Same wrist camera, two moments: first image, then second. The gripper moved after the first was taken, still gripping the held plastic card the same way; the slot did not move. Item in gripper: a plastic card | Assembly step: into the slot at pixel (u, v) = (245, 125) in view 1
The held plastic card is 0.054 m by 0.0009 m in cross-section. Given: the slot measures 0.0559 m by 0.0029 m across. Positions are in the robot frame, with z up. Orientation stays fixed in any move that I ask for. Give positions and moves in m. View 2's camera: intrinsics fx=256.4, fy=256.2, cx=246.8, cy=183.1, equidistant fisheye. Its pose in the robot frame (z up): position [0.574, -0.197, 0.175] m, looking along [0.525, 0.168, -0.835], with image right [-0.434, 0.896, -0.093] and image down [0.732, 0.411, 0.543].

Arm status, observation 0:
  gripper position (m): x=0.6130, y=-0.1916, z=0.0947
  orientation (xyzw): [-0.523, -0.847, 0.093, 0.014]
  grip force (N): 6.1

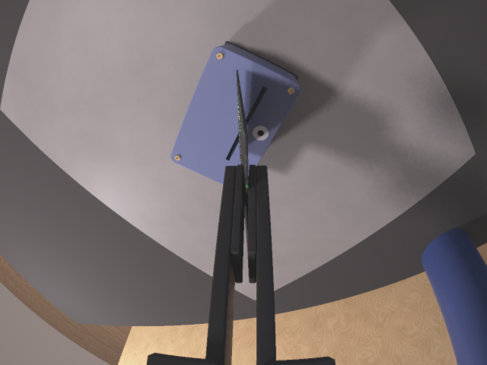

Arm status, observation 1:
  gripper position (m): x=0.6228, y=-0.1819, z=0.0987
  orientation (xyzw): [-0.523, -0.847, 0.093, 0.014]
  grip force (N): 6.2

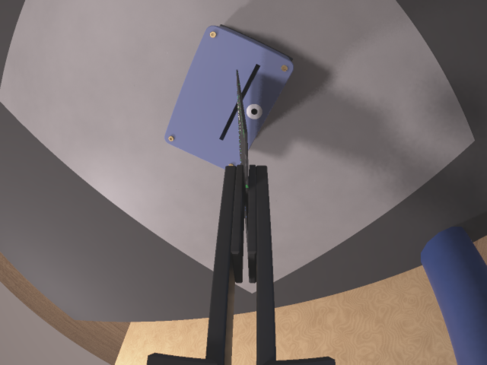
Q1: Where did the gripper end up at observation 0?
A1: x=0.6130, y=-0.1916, z=0.0947
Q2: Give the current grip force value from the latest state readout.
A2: 6.2 N
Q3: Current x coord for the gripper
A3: 0.6228 m
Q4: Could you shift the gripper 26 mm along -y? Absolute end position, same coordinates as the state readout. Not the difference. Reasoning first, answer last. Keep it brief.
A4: Now at x=0.6228, y=-0.1819, z=0.0987
Move by x=0.0000, y=-0.0260, z=0.0000
x: 0.6228 + 0.0000 = 0.6228
y: -0.1819 - 0.0260 = -0.2079
z: 0.0987 + 0.0000 = 0.0987
=> x=0.6228, y=-0.2079, z=0.0987
